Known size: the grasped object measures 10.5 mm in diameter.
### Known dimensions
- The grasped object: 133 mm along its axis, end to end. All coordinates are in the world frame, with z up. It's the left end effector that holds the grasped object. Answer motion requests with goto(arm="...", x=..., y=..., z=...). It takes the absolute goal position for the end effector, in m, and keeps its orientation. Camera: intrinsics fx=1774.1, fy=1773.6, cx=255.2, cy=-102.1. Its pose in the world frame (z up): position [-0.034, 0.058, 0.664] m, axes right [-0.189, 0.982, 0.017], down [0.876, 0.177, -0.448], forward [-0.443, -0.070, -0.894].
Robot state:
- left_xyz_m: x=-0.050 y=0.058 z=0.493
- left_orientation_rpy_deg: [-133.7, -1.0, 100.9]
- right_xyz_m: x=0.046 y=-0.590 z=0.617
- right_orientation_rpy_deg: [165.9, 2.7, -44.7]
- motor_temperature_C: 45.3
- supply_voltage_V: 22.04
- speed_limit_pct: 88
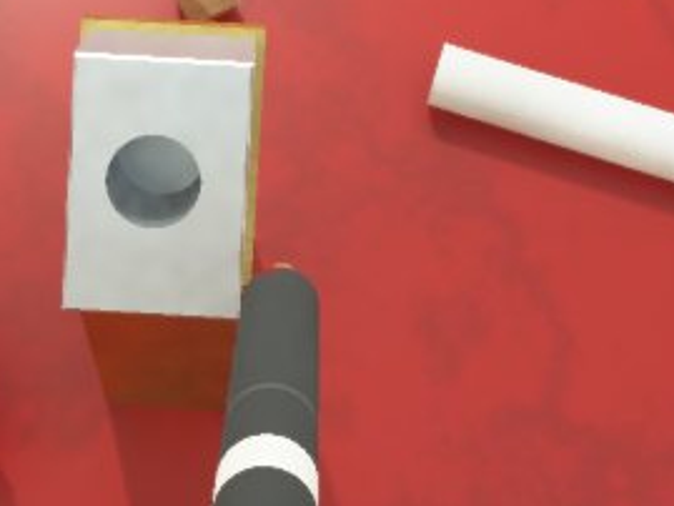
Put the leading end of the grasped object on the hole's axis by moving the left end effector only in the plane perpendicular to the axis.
goto(arm="left", x=-0.054, y=0.037, z=0.497)

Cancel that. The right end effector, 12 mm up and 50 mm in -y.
goto(arm="right", x=0.046, y=-0.640, z=0.629)
